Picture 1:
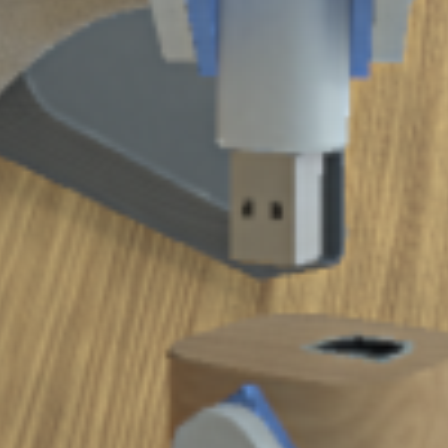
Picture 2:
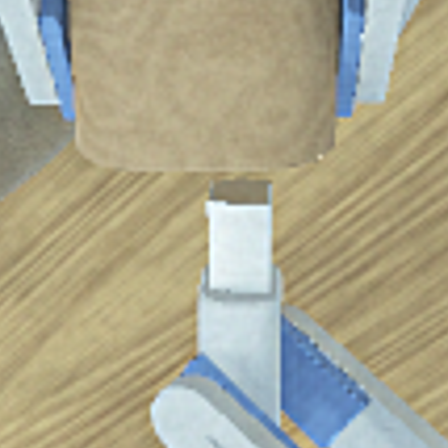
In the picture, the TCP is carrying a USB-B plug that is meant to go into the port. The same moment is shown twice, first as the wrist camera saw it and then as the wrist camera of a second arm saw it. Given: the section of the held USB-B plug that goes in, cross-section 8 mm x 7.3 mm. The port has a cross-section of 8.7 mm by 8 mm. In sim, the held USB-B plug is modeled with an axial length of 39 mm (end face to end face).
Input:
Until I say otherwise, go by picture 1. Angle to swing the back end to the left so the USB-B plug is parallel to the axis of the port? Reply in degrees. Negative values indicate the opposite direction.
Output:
0

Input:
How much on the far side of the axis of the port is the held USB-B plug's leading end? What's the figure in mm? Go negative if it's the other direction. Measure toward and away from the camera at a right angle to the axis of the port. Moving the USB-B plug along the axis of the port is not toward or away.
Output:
0

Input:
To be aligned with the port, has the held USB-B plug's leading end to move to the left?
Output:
No
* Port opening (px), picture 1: [363, 347]
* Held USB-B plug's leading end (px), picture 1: [280, 259]
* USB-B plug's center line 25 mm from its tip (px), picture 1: [283, 23]
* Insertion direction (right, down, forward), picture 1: [-0.01, 0.98, 0.21]
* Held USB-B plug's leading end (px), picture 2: [240, 190]
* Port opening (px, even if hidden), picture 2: [193, 137]
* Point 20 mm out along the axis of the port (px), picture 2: [197, 296]
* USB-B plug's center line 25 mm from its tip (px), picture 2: [241, 369]
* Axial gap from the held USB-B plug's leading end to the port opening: 10 mm
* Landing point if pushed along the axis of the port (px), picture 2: [239, 114]
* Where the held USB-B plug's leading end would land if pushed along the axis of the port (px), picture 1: [279, 346]
